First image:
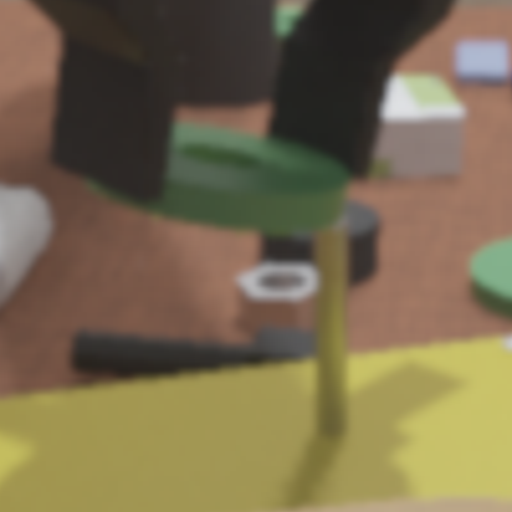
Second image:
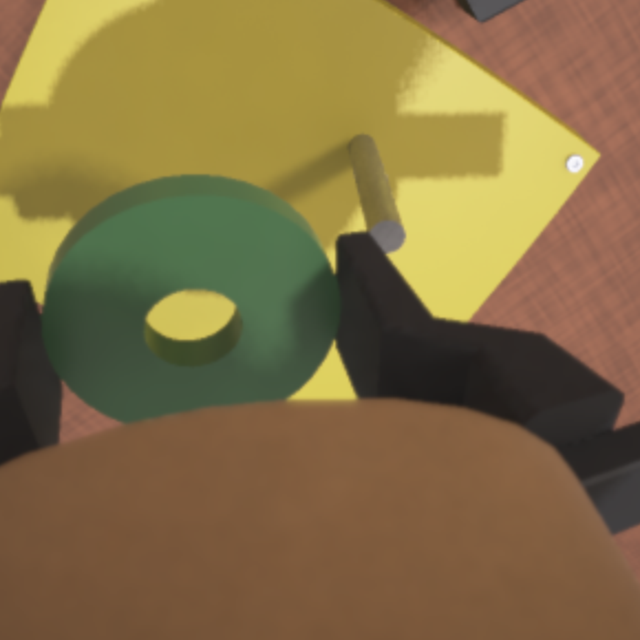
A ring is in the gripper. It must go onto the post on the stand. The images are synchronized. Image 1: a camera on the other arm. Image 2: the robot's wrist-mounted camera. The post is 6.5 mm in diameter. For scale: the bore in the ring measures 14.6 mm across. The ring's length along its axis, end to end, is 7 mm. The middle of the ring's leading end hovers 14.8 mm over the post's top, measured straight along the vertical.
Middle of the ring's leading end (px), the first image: (212, 193)
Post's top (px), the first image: (331, 220)
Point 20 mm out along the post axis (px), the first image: (331, 117)
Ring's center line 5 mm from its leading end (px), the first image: (217, 164)
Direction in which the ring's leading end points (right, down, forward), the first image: [-0.18, 0.97, 0.15]
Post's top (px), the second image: (387, 237)
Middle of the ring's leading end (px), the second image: (189, 303)
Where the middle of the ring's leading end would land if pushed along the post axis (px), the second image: (199, 255)
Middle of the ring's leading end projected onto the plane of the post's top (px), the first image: (214, 275)

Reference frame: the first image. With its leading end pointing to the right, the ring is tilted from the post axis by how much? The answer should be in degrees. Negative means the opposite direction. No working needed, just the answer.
-10

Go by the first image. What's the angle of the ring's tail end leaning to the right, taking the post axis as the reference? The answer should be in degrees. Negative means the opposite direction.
10

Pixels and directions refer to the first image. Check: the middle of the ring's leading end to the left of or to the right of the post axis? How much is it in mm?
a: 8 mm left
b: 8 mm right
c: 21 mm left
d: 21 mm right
c

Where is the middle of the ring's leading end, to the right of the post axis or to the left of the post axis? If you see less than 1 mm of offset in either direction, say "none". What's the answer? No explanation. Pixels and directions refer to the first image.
Left

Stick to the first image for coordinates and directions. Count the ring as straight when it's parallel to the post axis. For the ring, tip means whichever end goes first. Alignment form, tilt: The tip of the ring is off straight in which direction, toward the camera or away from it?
The tip is off straight by 6° toward the camera.

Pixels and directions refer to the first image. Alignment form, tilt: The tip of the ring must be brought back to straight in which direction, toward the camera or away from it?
The tip must be brought back 6° away from the camera.

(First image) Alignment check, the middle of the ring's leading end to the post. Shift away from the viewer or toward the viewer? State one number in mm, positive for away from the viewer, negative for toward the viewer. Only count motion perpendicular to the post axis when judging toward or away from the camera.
25

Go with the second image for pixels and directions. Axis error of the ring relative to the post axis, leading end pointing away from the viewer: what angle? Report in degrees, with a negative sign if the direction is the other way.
-3

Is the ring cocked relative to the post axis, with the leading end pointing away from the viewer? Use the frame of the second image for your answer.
No
